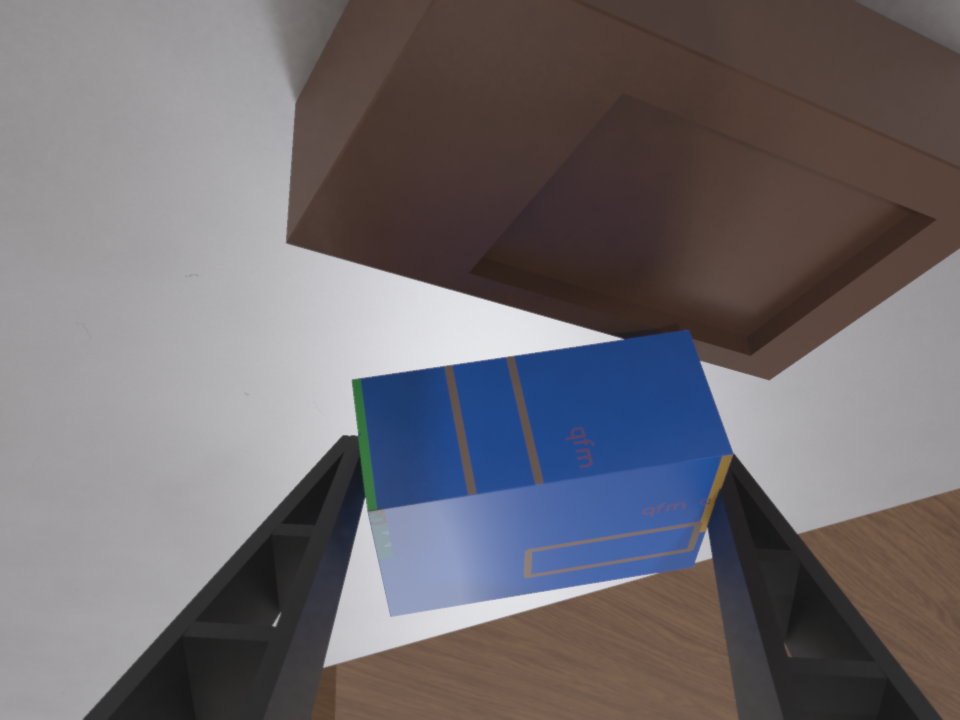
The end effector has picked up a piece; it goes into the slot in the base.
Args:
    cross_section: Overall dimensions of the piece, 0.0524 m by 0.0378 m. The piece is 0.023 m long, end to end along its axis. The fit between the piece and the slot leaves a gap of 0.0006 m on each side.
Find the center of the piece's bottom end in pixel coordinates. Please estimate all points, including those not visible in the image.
(520, 420)
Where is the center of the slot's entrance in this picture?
(697, 246)
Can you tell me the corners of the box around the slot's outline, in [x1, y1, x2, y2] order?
[468, 92, 936, 356]
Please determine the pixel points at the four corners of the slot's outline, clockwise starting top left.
(623, 92), (936, 219), (750, 356), (468, 273)
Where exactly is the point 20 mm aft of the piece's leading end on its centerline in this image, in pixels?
(544, 526)
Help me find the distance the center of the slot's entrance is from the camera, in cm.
15.4 cm
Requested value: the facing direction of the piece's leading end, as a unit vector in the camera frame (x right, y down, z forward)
[-0.16, -0.80, 0.58]
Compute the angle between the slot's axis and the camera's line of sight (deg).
53°
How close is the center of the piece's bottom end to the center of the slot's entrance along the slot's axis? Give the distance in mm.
8 mm
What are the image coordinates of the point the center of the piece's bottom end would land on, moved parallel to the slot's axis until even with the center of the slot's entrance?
(517, 382)
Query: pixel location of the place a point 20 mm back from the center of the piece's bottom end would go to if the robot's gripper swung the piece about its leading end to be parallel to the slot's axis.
(528, 531)
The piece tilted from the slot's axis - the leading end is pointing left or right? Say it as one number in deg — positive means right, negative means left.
-8
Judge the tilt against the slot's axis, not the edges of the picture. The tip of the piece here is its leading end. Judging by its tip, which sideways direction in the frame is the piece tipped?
Left
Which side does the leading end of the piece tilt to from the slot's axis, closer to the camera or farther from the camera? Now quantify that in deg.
Farther, 2°
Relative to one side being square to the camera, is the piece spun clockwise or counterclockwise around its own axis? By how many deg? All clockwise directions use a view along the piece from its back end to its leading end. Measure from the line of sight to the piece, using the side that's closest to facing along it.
Clockwise, 8°
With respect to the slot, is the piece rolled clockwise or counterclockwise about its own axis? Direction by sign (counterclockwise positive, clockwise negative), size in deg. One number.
29
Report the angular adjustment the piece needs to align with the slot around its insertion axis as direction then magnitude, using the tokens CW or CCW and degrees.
CW 29
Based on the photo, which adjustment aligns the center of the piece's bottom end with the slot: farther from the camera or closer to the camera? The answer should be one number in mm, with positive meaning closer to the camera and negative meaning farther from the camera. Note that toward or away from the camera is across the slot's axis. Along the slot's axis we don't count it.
31
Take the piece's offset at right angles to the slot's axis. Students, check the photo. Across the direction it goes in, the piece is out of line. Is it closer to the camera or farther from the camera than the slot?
Farther
